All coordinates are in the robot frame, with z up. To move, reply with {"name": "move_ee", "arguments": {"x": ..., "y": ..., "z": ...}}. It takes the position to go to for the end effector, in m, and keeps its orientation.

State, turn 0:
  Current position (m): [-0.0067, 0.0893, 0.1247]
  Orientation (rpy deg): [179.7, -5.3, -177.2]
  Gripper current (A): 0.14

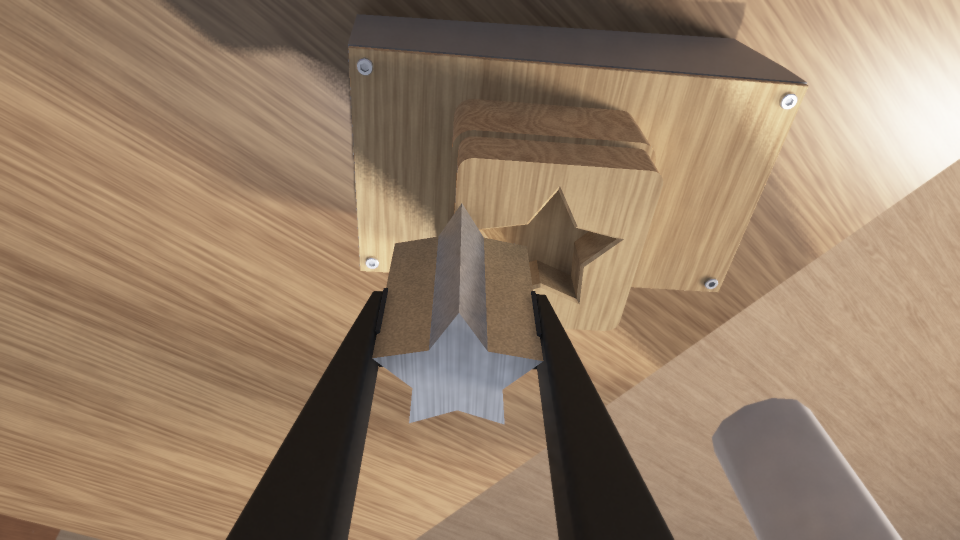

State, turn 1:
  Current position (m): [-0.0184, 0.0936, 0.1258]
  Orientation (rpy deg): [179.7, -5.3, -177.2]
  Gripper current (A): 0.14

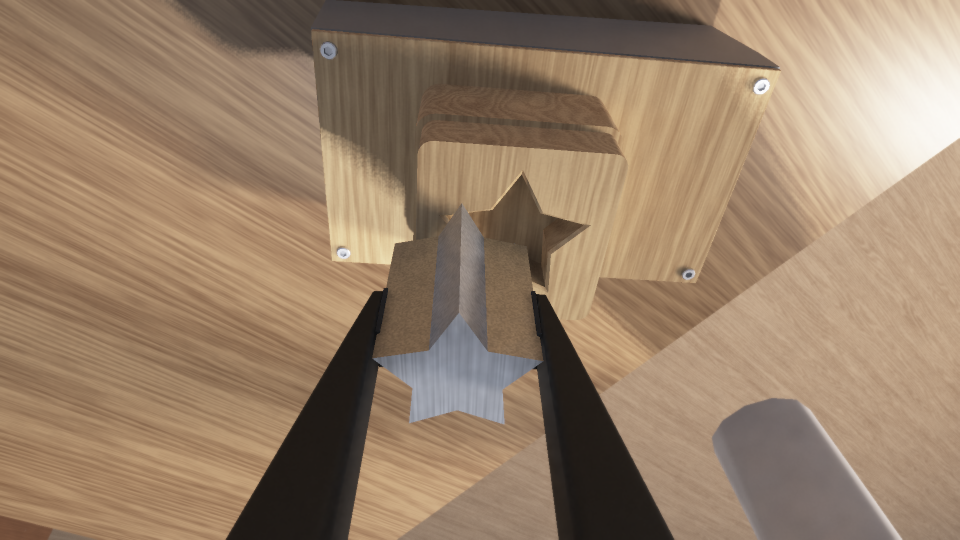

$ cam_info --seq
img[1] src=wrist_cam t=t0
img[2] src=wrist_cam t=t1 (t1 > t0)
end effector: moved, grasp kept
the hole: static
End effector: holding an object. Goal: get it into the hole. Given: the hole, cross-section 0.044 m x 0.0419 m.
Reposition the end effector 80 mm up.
{"name": "move_ee", "arguments": {"x": -0.0184, "y": 0.0936, "z": 0.2058}}
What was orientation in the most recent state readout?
[179.7, -5.3, -177.2]
